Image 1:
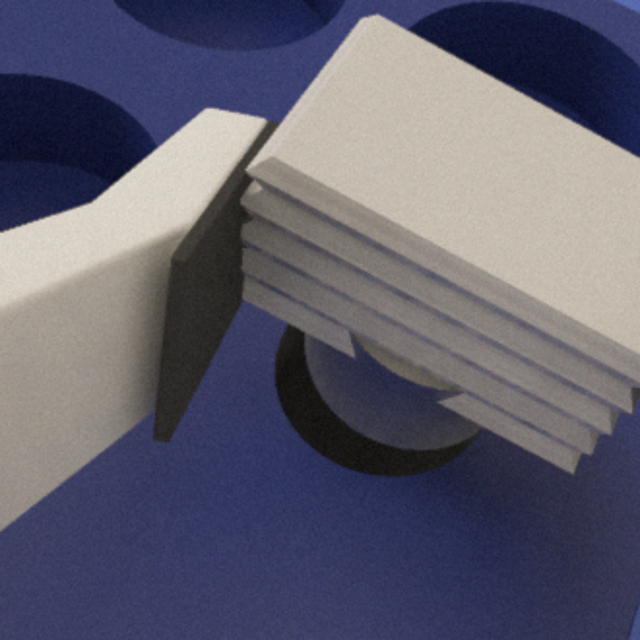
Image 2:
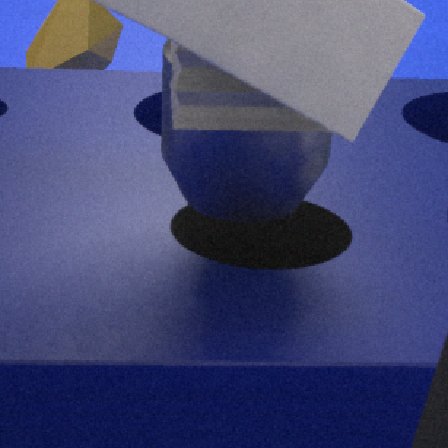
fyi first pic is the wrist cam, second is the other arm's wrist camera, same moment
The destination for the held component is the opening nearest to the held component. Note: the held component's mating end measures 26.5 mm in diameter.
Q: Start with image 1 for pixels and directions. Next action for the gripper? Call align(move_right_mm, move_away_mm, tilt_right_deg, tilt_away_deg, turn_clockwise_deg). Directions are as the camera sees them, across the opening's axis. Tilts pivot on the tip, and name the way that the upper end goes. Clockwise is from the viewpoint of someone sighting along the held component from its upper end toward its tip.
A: align(-1.3, 3.9, -4, 1, 0)
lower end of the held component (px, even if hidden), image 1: (397, 375)
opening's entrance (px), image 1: (387, 372)
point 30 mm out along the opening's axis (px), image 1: (432, 248)
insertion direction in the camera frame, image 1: [-0.28, 0.59, 0.76]
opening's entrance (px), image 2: (261, 228)
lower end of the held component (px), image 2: (242, 194)
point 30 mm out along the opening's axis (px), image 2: (274, 49)
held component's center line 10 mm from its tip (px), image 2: (246, 137)
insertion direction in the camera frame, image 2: [-0.05, 0.88, 0.48]
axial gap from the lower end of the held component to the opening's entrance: 7 mm
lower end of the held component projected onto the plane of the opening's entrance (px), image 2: (239, 232)
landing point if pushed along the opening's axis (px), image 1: (388, 399)
